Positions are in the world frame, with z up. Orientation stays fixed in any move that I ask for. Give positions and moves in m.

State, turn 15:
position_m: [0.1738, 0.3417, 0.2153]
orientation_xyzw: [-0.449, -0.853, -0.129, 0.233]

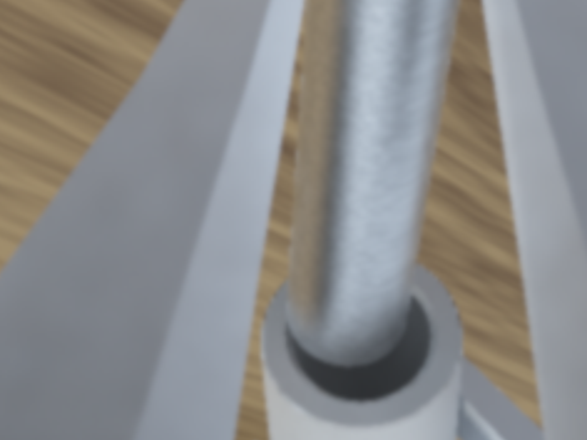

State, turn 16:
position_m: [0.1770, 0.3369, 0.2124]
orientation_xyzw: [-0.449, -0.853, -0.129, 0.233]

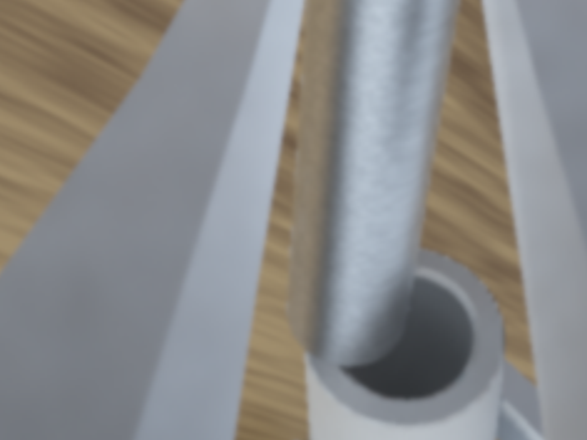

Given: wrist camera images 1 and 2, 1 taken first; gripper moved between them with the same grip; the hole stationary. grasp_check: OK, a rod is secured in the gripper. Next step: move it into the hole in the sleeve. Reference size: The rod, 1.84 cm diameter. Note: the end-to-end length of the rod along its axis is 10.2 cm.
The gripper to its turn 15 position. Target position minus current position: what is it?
[-0.0032, 0.0048, 0.0029]
